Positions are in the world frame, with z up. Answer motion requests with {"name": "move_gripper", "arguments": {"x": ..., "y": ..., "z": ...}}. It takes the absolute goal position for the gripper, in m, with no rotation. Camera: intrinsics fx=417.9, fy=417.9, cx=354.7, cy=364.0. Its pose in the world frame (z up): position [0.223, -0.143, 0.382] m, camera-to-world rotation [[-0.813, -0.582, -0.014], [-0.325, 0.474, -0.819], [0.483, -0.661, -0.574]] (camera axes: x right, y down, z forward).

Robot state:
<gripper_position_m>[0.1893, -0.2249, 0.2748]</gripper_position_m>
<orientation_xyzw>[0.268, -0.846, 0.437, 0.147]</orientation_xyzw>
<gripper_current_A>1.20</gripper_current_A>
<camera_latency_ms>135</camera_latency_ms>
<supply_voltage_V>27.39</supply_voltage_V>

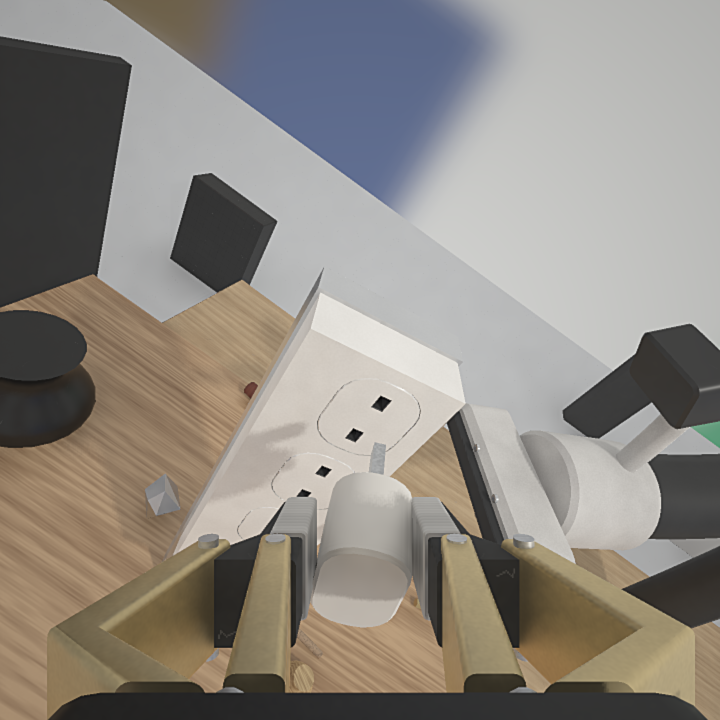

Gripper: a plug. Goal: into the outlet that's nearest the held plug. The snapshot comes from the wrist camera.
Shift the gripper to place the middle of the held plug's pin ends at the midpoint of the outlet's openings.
{"name": "move_gripper", "arguments": {"x": 0.1986, "y": -0.2485, "z": 0.2725}}

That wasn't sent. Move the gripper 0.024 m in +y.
{"name": "move_gripper", "arguments": {"x": 0.1893, "y": -0.2009, "z": 0.2748}}

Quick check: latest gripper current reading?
1.20 A
